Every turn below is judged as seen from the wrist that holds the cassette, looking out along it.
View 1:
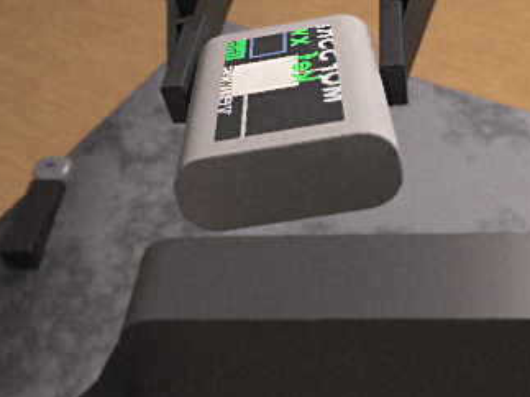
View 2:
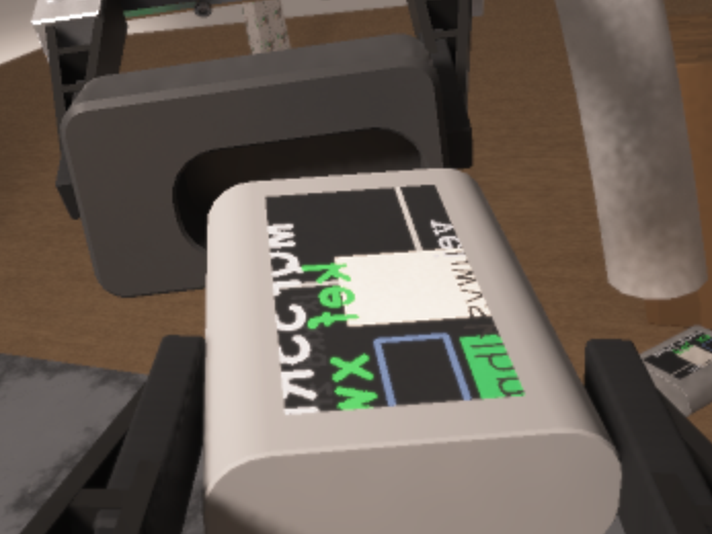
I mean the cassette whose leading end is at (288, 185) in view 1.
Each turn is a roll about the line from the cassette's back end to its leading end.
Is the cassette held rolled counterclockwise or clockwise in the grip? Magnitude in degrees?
1° clockwise
